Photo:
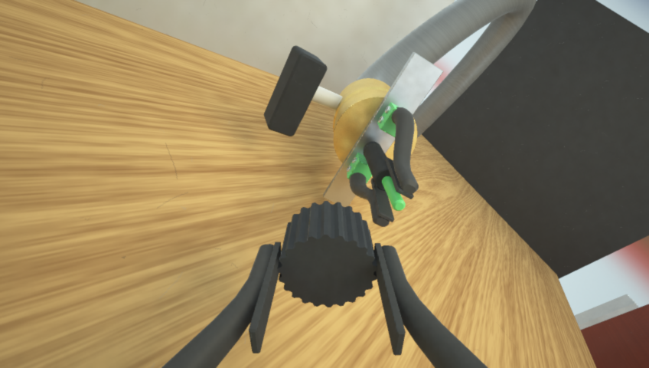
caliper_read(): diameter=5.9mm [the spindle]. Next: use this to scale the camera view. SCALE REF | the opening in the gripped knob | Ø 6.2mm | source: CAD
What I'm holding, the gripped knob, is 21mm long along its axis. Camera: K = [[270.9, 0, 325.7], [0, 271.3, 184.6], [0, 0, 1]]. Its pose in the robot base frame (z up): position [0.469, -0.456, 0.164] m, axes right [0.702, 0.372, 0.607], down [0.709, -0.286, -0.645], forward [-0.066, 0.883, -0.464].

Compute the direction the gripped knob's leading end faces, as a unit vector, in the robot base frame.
[-0.39, 0.92, -0.09]
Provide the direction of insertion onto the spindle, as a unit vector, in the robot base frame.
[-0.34, 0.93, -0.15]
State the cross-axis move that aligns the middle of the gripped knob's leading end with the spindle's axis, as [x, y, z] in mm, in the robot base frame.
[19.0, 11.2, 25.2]
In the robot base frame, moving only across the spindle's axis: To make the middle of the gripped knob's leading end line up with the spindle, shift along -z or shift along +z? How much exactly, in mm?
25 mm +z
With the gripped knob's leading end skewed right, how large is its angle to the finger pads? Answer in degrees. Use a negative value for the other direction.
0
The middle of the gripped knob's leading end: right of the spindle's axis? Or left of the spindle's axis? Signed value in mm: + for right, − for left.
-33
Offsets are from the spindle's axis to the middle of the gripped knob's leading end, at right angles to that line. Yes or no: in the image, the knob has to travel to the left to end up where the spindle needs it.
No
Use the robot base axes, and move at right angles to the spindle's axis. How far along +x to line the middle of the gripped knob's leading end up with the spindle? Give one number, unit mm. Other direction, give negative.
19
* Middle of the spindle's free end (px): (399, 206)
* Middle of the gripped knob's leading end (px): (327, 236)
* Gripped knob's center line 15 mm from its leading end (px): (327, 262)
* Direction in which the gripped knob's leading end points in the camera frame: [0.01, -0.48, 0.88]
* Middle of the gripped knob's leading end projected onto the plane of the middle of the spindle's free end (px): (327, 218)
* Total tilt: 4 deg
